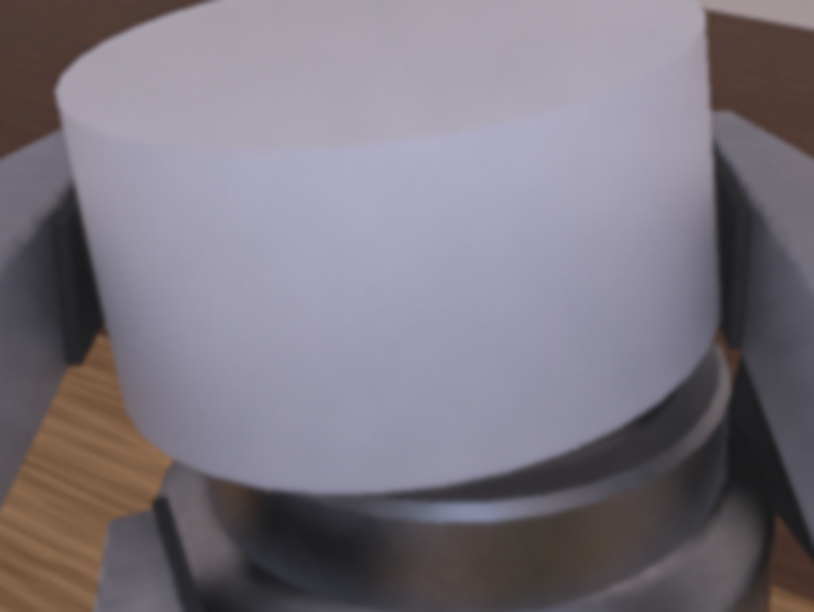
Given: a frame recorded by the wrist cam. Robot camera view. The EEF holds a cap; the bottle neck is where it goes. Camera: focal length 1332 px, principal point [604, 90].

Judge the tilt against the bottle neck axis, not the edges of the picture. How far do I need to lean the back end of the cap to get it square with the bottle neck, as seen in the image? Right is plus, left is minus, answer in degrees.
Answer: 6°

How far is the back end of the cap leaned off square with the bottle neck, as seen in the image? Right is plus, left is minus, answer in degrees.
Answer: -6°

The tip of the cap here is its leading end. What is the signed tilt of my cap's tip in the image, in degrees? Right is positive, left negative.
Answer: 6°

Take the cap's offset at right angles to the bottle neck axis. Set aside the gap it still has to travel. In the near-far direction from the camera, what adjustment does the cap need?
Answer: Move it farther from the camera.

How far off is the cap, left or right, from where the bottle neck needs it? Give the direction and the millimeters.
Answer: 4 mm left
